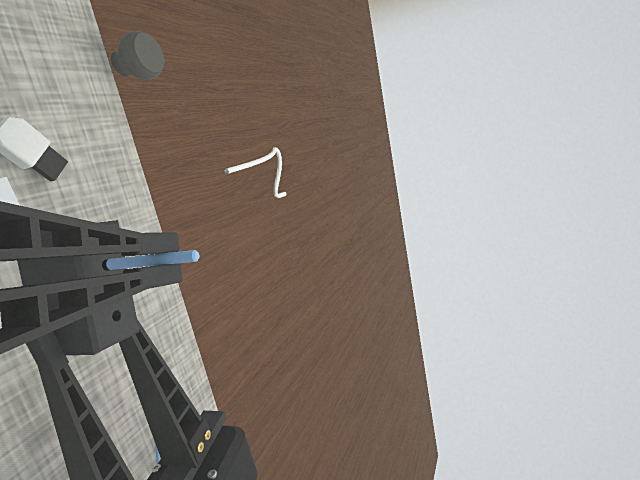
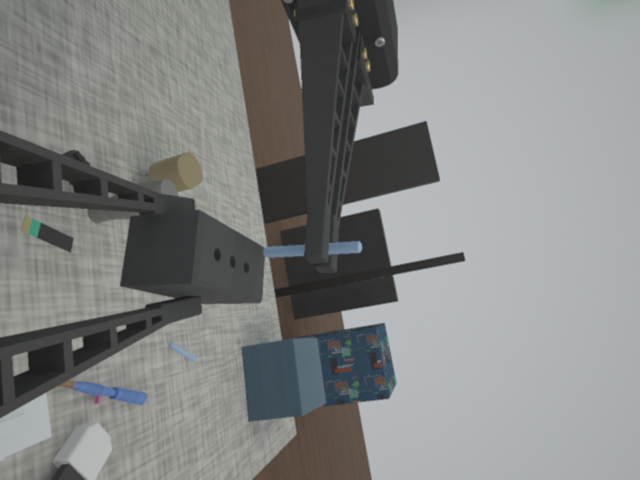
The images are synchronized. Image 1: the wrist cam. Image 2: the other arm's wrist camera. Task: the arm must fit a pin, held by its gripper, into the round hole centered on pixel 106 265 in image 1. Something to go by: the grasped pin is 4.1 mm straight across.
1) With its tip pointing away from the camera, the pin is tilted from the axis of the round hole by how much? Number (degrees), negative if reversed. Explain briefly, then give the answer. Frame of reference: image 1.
If it were straight, the pin would be seen about 46° from end-on
It's seen about 46° from end-on
Its back end leans 46 - 46 = 0°
Answer: 0
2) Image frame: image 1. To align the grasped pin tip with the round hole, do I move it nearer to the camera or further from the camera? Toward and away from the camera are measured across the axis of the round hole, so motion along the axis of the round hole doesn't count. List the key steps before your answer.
Image 1: tip at (109, 264), round hole at (106, 265)
Image 2: tip at (264, 252), round hole at (246, 267)
Let g be the gap along the axis, d the offset away from image 1's camera, and s the offset downward in image 1
s ≈ -0.1 mm
In image 1 it looks 0.8 mm out along the axis: 0.71 g + 0.7 d = 0.8
In image 2 it looks 7.0 mm out along the axis: 0.88 g - 0.16 d - 0.44 s = 7.0
Solving: g = 6.8 mm, d = -5.8 mm
Answer: Further
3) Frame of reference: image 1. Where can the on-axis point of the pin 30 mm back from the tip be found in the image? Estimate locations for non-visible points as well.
(177, 257)
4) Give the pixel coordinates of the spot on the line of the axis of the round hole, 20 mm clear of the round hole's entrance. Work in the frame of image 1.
(149, 260)
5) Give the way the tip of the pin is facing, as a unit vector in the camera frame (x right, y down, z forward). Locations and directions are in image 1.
[-0.95, 0.09, 0.29]
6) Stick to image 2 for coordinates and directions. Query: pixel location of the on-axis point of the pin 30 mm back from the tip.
(339, 248)
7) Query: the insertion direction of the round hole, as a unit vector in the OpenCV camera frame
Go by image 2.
[-0.95, 0.06, 0.30]
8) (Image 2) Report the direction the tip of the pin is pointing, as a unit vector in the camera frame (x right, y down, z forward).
[-0.95, 0.06, 0.30]
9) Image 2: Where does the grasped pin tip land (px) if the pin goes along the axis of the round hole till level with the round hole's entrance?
(248, 253)
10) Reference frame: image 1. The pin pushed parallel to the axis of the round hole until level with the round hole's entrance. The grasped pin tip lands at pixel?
(94, 265)
